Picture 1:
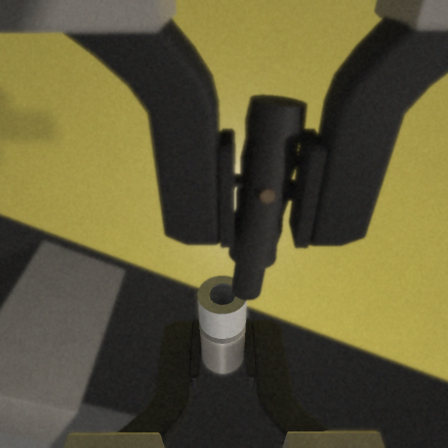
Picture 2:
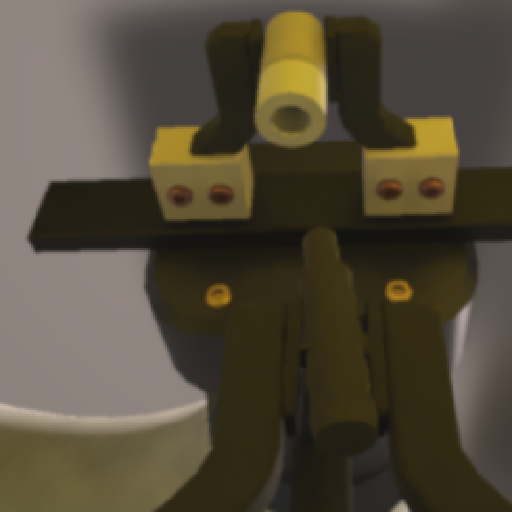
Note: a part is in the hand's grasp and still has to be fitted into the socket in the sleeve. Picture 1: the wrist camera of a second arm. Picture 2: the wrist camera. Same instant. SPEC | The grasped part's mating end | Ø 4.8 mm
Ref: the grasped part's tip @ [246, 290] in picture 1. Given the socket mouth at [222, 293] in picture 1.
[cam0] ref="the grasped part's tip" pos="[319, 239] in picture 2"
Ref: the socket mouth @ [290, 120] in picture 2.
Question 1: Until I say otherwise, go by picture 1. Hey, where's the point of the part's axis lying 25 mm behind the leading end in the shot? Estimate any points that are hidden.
[272, 137]

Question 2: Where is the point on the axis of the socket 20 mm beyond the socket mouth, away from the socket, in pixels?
[221, 216]

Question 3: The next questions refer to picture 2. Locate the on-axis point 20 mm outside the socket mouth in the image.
[284, 226]

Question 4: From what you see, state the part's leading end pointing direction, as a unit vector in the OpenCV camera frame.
[-0.08, -0.53, 0.85]

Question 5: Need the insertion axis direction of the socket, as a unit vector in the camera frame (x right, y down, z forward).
[0.02, -0.62, 0.78]

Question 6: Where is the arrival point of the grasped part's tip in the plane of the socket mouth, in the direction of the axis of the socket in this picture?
[319, 172]

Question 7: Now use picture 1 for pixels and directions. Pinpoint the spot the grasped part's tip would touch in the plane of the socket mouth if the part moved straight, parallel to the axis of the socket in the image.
[243, 339]

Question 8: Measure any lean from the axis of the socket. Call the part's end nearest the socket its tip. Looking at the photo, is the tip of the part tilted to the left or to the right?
To the left.

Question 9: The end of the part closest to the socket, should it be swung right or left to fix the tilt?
It should be swung right.

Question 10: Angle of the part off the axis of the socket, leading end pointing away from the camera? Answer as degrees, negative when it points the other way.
-6

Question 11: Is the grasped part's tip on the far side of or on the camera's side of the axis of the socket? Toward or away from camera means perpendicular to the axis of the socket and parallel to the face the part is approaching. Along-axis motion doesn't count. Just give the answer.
camera's side

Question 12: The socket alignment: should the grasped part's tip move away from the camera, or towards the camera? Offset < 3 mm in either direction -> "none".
away
